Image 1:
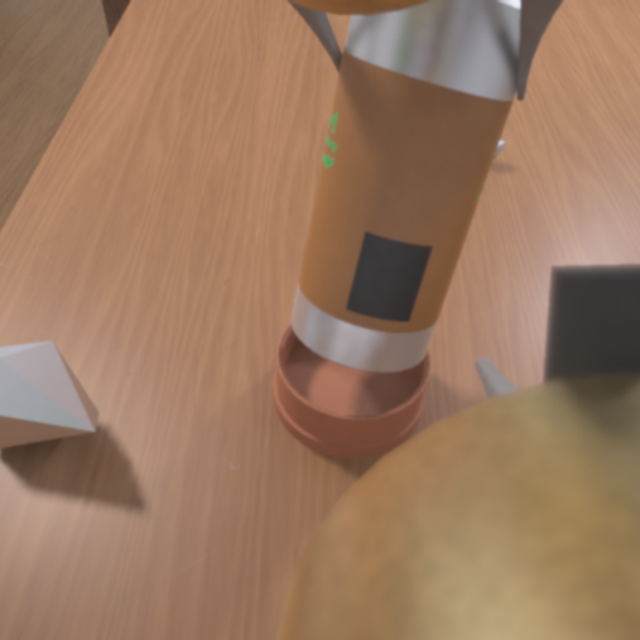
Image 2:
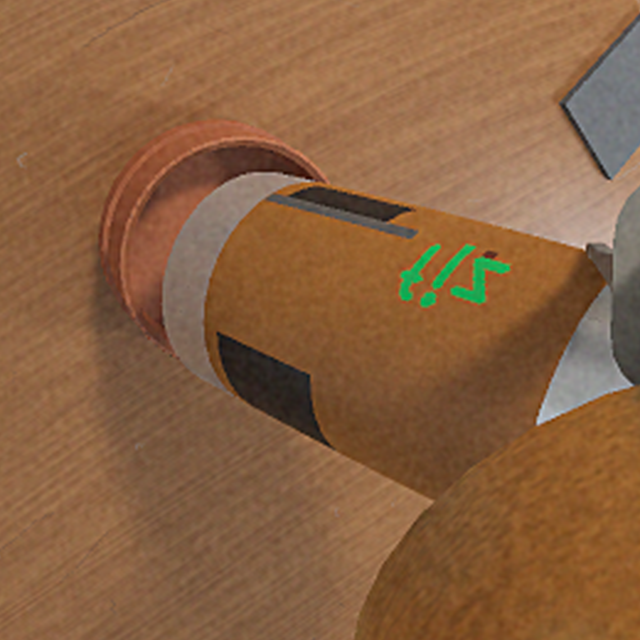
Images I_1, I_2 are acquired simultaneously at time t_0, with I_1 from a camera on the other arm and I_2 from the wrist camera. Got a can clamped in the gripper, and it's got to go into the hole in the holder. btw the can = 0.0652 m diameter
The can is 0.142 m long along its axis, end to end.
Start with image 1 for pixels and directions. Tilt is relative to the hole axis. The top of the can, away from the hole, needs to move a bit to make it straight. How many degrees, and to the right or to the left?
6° to the left

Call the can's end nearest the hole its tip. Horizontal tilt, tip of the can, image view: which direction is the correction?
Right

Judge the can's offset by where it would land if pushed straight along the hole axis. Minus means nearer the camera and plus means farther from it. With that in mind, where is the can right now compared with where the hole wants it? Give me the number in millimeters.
-3 mm

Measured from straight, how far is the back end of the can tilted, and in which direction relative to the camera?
19°, away from the camera

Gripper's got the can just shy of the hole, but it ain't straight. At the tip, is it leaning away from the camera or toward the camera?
Toward

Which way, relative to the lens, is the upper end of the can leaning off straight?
Away from the lens
